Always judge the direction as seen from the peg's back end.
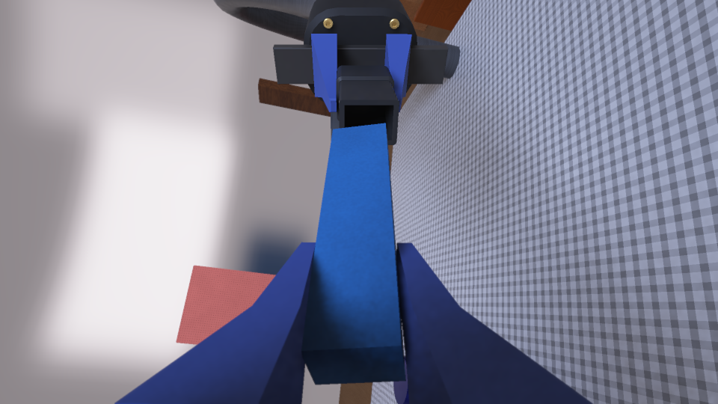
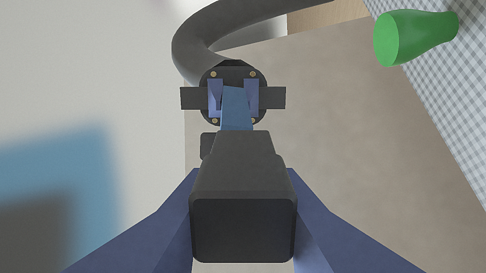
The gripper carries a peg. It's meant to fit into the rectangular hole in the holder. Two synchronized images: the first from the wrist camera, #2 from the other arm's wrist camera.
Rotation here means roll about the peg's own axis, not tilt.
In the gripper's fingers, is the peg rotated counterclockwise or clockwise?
Counterclockwise
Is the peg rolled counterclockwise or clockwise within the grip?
Counterclockwise
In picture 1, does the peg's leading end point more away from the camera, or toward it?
Away
